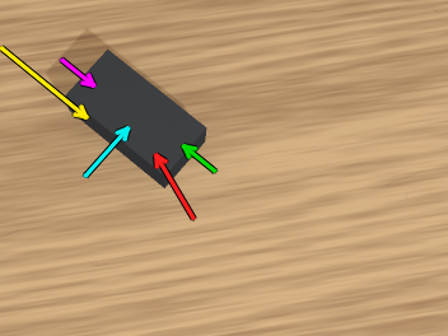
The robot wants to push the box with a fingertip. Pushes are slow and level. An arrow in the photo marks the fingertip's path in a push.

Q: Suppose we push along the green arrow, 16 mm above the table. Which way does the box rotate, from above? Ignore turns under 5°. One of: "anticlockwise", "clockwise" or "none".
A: none
